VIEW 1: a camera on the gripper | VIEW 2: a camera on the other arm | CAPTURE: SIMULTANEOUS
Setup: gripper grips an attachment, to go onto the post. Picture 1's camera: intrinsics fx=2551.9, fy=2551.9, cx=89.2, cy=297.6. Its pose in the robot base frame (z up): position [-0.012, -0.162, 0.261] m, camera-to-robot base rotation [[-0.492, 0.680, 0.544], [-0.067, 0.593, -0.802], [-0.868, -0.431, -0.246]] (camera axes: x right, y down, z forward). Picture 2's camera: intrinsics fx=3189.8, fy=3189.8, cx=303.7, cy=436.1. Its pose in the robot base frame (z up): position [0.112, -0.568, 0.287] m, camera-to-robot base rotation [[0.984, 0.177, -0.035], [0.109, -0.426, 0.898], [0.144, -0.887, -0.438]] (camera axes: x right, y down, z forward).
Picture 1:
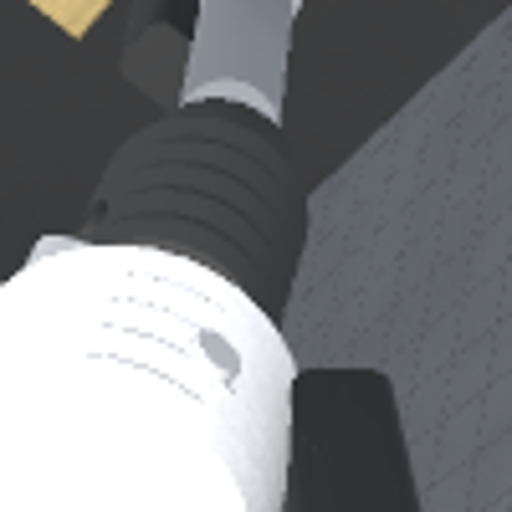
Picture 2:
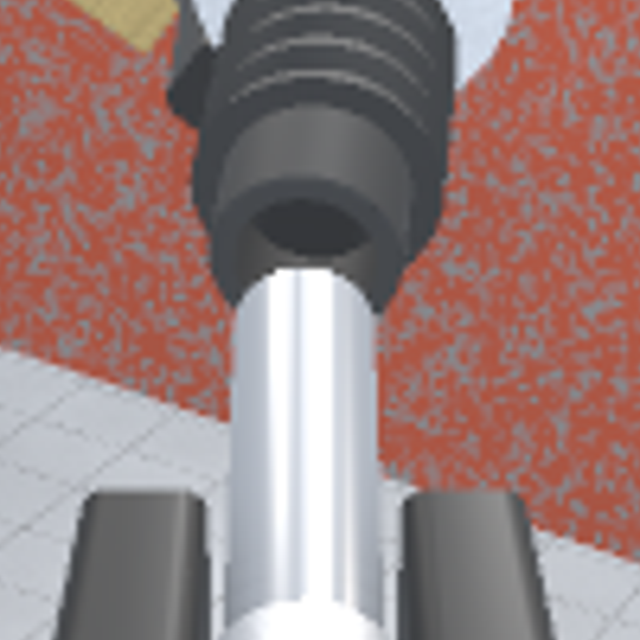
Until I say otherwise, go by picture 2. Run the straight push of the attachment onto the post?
Not yet. Tilt the attachment's tail end 5 degrees to the left and 3 degrees further from the camera, pivoting on its leading end. Then guide it straight on.
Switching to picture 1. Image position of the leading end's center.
[220, 166]
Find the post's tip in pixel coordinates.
[227, 127]
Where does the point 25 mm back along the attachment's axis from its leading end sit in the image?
[171, 294]
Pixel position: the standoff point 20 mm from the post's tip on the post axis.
[212, 214]
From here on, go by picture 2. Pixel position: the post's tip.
[304, 328]
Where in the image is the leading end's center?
[305, 261]
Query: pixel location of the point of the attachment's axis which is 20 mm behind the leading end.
[328, 118]
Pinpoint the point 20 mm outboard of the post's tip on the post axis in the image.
[304, 187]
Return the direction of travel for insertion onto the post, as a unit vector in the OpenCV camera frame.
[0.00, 0.55, -0.83]
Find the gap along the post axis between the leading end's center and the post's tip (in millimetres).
9
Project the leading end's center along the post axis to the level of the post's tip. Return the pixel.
[305, 328]
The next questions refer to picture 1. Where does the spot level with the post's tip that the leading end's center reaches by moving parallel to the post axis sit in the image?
[227, 128]
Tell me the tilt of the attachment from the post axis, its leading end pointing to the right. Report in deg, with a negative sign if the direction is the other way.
5
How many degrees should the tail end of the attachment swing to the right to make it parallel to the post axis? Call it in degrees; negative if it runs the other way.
5
